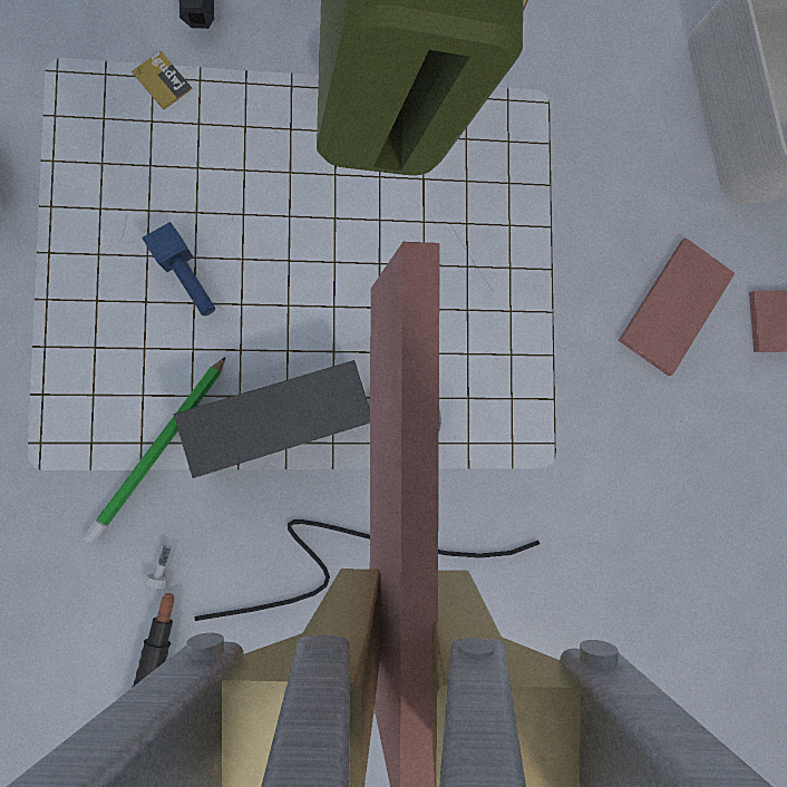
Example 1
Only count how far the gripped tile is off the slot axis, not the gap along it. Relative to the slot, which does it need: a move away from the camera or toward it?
away
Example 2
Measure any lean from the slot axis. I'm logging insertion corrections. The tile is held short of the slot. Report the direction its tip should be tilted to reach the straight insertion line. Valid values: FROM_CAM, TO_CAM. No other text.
FROM_CAM
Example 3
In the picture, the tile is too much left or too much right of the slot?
Too much left
